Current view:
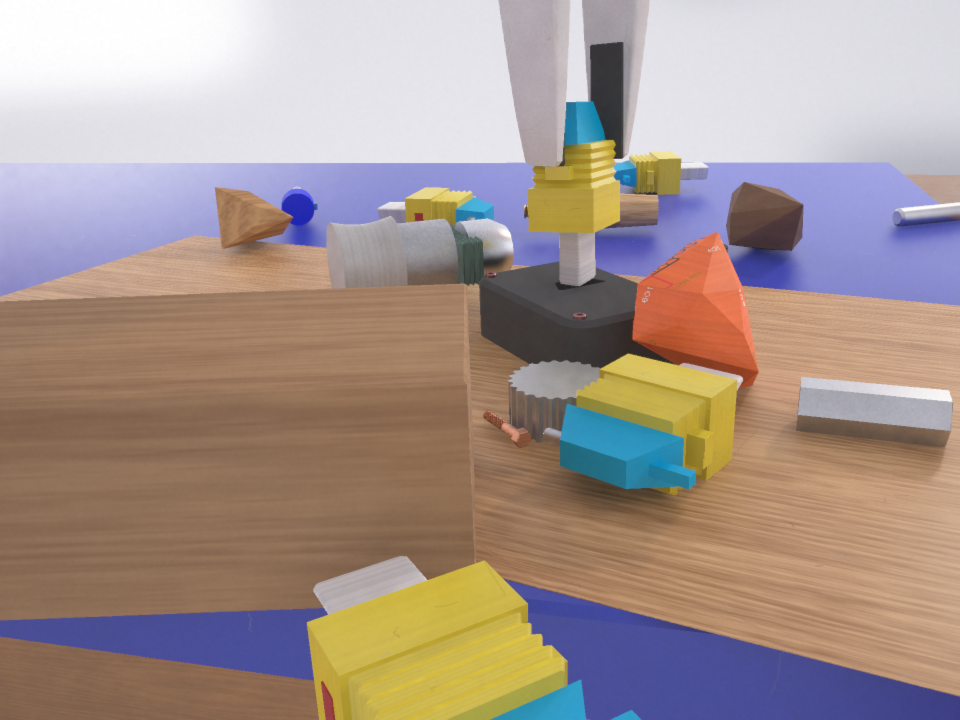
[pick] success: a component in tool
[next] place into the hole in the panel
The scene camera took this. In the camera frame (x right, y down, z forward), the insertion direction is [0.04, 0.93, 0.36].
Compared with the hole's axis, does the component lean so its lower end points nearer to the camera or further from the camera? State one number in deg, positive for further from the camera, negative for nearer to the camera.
-5.4
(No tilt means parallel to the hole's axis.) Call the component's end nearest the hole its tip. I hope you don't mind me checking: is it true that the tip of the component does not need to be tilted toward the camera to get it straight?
Yes
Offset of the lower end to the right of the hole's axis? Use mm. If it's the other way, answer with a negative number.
-0.1
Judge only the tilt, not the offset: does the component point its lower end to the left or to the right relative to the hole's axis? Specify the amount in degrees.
right, 0.8°
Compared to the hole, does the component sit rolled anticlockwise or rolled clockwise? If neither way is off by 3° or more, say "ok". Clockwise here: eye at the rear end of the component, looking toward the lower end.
anticlockwise
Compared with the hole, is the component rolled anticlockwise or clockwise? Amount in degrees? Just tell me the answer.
anticlockwise, 38.1°
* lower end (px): (576, 280)
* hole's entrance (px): (576, 282)
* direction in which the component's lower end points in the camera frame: [0.04, 0.96, 0.27]
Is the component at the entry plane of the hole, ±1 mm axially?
yes
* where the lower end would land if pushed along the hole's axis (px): (576, 282)
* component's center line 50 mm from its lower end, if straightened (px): (576, 139)
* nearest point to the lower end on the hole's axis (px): (576, 280)
